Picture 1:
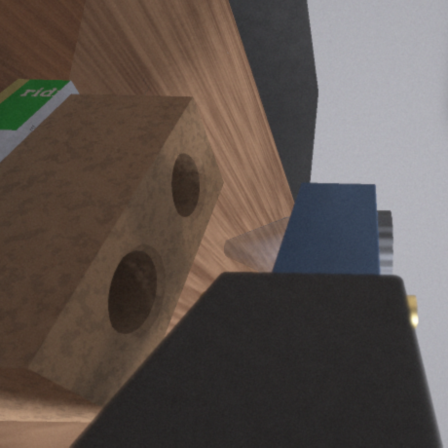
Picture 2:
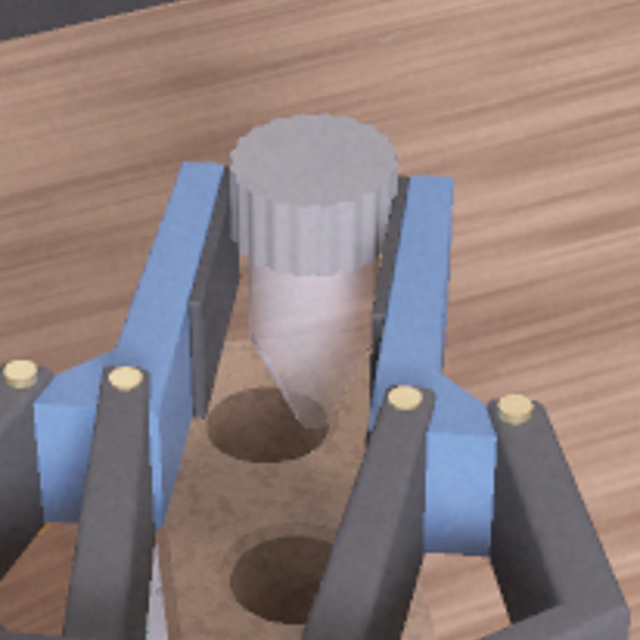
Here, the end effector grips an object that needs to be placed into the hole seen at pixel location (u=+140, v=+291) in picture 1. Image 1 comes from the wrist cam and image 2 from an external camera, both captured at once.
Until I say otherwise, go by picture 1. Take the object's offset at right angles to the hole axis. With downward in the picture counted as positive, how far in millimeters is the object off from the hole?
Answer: -13 mm
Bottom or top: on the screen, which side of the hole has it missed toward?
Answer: top
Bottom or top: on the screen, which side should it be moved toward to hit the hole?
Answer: bottom
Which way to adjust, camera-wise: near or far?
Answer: Near.
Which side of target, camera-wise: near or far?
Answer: Far.
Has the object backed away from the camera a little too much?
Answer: Yes
